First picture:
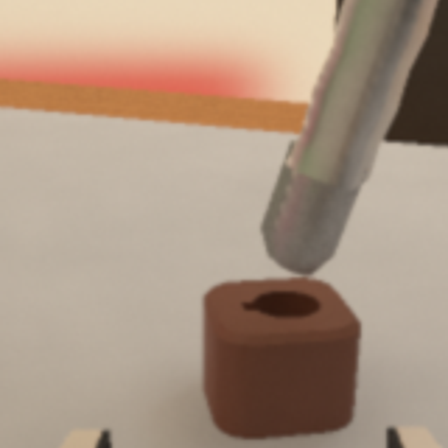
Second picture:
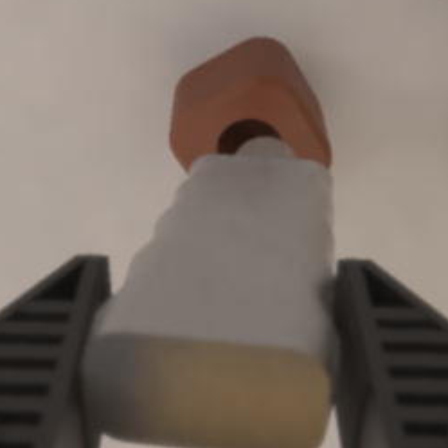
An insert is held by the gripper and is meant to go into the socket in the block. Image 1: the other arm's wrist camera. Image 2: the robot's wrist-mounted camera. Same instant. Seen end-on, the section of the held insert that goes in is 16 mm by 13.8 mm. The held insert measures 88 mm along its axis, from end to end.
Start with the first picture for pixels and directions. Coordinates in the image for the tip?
(293, 266)
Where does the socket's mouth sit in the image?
(286, 304)
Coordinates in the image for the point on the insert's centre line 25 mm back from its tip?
(337, 152)
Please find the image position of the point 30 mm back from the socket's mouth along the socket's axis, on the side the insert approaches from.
(292, 167)
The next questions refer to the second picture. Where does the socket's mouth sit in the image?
(249, 148)
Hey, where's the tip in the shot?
(267, 163)
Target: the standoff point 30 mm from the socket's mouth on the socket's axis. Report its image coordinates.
(254, 227)
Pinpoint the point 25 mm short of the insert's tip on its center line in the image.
(257, 200)
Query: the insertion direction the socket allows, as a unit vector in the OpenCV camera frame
[0.03, -0.53, 0.85]
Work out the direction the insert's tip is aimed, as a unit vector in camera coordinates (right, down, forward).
[0.17, -0.28, 0.95]
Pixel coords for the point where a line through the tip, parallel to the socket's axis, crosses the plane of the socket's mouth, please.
(264, 139)
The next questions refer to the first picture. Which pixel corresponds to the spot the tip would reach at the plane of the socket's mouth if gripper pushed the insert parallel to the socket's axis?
(291, 311)
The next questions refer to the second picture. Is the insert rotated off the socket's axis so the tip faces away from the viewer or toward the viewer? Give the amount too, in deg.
Away, 17°
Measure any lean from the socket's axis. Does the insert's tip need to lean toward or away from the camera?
It needs to lean toward the camera.
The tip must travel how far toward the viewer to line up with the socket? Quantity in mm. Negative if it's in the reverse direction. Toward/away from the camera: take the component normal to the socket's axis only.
-1.9
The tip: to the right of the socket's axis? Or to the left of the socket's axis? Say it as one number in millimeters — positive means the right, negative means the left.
3.5
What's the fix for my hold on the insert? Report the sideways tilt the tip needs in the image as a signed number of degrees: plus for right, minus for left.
-6°
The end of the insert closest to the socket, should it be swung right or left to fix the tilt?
It should be swung left.
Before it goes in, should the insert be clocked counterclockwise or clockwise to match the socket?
counterclockwise
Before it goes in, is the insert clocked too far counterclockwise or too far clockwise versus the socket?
clockwise
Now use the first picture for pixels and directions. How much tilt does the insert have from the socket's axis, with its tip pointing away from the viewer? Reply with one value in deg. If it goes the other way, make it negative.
-3
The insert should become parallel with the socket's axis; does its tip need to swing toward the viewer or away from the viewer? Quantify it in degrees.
Away, 3°
